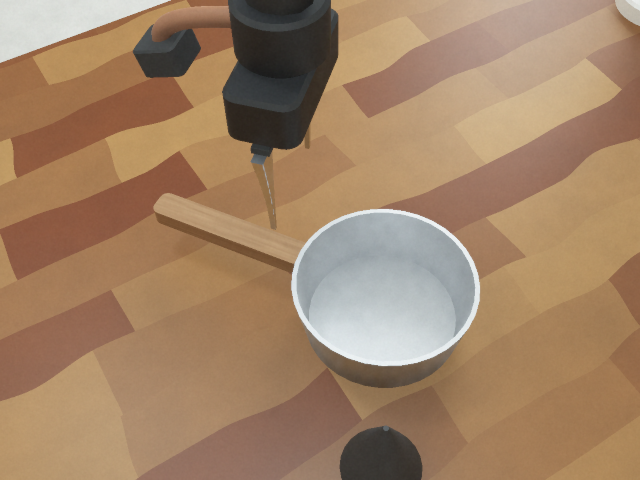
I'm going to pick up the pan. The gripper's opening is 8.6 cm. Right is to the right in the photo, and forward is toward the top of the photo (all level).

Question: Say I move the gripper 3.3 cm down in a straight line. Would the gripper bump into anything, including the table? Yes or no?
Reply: Yes
